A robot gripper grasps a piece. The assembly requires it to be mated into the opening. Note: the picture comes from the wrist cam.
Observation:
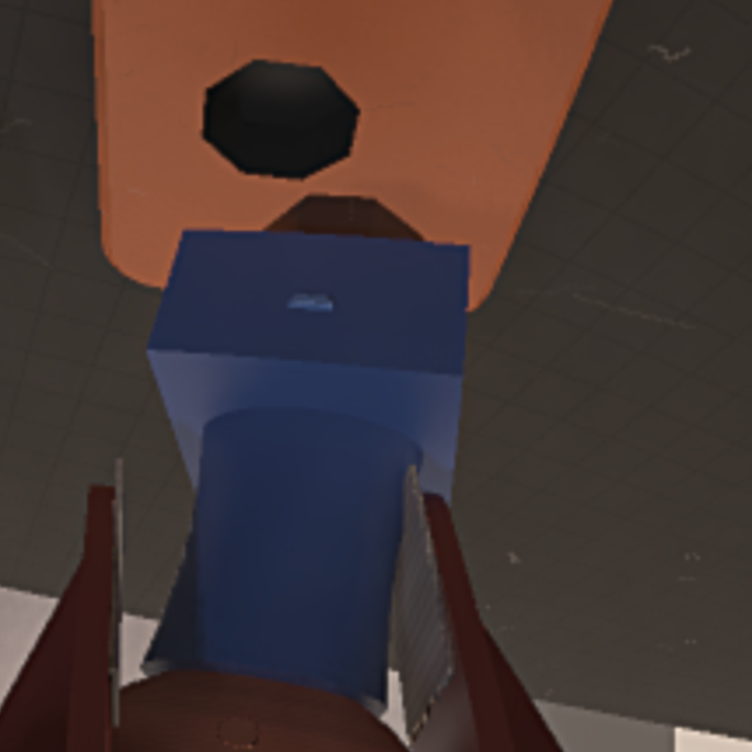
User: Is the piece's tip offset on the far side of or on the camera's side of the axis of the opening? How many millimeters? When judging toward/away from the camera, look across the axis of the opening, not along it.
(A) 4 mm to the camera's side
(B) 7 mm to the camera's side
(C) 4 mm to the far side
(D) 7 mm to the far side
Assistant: C
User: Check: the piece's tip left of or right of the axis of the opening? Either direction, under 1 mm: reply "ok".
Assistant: Right
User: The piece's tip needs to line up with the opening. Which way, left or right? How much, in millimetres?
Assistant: 9 mm left
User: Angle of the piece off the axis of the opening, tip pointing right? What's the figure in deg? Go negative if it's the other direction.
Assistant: 7
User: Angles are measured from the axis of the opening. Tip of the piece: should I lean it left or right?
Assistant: Left.
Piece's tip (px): (345, 250)
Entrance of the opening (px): (279, 122)
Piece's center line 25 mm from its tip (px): (318, 408)
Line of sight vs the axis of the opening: 39 deg
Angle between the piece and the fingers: 18 deg
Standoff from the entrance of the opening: 21 mm
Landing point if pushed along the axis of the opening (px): (344, 144)
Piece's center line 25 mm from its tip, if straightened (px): (344, 412)
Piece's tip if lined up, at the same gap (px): (274, 228)
